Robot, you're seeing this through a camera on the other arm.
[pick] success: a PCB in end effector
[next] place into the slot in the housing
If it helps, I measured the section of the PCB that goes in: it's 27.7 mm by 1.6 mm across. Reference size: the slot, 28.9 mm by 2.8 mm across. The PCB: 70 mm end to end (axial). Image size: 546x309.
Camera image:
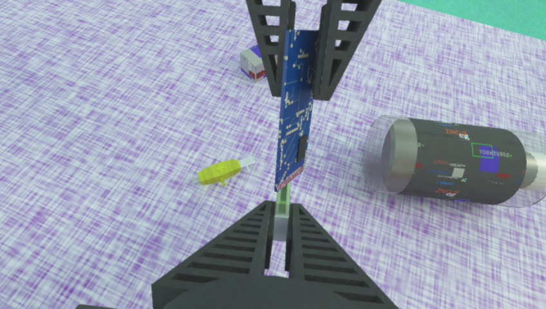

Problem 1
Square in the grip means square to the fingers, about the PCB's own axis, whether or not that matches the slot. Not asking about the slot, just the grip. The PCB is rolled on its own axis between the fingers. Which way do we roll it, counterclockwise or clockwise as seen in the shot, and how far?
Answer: Counterclockwise, 29°
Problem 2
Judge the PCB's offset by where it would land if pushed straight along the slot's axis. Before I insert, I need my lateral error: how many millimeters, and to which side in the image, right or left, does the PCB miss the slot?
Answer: 2.9 mm, right
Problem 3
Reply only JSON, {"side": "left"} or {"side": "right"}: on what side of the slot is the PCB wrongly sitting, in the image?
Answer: {"side": "right"}
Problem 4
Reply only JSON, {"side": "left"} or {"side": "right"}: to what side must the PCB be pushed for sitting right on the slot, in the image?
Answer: {"side": "left"}
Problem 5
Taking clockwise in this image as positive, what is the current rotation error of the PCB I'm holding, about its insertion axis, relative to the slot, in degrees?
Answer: +29°
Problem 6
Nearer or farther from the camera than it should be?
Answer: nearer
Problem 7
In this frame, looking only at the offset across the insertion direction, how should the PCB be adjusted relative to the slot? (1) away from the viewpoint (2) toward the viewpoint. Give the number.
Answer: 1
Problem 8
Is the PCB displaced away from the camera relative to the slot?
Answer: No
